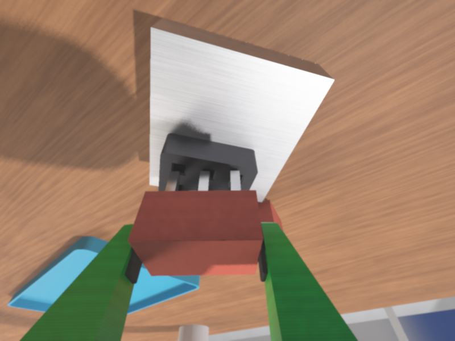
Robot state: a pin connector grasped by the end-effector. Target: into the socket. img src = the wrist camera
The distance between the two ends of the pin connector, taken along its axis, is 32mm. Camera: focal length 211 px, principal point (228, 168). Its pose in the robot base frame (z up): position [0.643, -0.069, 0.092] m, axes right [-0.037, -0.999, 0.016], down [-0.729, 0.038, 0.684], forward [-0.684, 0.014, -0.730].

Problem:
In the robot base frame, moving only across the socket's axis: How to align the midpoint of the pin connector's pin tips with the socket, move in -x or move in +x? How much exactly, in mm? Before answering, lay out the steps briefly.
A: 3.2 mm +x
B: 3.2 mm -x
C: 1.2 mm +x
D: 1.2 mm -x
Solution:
Move right ≈ -0.2 mm, along [-0.17, -0.99, 0.00]
Move away from the camera ≈ 1.2 mm, along [-0.99, 0.17, 0.00]
x: -0.2 × -0.17 + 1.2 × -0.99 = -1.2 mm
So: D
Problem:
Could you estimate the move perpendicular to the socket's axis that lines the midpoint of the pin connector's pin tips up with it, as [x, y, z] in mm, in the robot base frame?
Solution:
[-1.2, 0.4, 0.0]
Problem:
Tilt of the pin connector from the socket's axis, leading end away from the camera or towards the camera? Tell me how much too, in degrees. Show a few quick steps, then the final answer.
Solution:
Leading end at (206, 184)
30 mm back along its center line: (200, 253)
If it were straight, that would be at (200, 253)
The difference has a component of 0.0 px towards the camera
At about 1.41 px/mm, that's 0.0 / 1.41 = 0.0 mm
Its back end leans asin(0.0 / 30) = 0° that way
So: 0°
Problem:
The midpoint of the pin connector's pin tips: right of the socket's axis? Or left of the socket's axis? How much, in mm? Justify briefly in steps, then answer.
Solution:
Leading end at (206, 184), socket at (205, 184)
Gap along the axis ≈ 1.2 mm
Pushed straight in, it lands at (206, 182)
Its miss has a component of 0.5 px right
Scale that way ≈ 2.33 px/mm
Offset = 0.5 / 2.33 = 0.2 mm
So: 0.2 mm right
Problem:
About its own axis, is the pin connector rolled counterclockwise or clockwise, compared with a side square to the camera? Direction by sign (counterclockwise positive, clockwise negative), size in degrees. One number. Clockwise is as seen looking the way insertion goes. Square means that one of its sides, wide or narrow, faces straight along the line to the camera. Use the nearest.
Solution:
+7
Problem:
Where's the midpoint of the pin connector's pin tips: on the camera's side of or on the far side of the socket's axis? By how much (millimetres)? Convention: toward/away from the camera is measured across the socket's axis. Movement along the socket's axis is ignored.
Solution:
1.2 mm to the camera's side
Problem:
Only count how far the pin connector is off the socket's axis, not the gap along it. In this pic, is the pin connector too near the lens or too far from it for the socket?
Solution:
Too near
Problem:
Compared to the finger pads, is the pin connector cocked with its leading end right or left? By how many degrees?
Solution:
0°
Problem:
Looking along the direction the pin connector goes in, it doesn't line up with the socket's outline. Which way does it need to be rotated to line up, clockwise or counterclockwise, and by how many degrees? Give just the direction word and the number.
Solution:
clockwise 15
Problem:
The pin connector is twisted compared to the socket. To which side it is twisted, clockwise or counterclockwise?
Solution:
Counterclockwise
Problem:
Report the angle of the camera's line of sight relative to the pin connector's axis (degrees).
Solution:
48
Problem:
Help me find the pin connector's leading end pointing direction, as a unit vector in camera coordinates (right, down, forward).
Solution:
[-0.02, -0.68, 0.73]
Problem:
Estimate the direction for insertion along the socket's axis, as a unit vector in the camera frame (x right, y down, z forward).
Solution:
[-0.02, -0.68, 0.73]
